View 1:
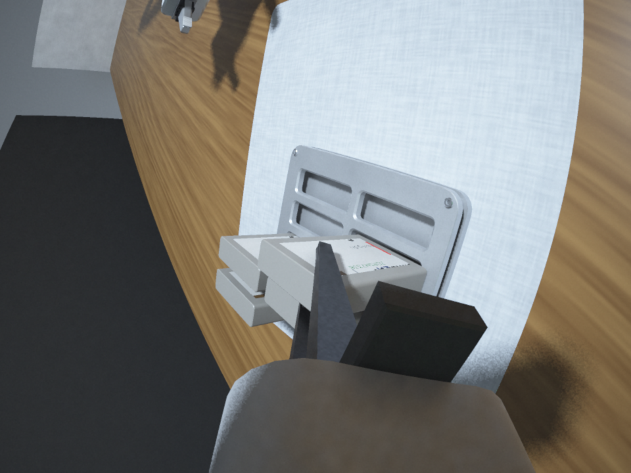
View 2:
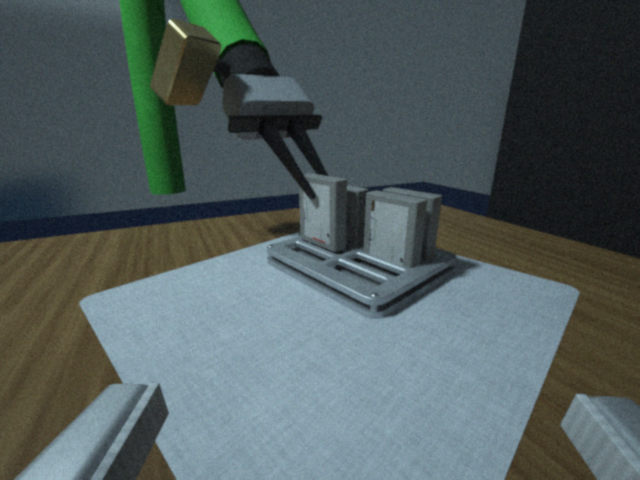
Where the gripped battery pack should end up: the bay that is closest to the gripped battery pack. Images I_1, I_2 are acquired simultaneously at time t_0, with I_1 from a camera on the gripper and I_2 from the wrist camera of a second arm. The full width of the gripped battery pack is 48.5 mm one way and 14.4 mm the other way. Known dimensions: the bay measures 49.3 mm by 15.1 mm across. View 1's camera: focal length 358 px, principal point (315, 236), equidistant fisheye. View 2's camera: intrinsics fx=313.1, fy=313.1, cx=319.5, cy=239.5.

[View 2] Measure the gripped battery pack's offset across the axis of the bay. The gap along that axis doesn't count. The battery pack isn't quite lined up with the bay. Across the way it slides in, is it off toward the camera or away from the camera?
away
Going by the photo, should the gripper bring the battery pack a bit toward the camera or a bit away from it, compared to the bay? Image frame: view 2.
A bit toward the camera, 3.8 mm.
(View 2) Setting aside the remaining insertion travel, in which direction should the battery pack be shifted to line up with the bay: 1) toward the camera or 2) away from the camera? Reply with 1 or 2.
1
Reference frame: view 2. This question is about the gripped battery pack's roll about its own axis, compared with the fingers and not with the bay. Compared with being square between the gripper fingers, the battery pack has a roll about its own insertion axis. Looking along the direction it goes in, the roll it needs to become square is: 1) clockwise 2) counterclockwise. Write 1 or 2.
1
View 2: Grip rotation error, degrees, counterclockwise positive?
+8.4°
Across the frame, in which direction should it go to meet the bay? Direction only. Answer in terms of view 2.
right
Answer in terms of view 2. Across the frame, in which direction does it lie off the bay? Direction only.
left
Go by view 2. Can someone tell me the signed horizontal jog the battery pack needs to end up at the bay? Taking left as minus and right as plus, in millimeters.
+3.0 mm
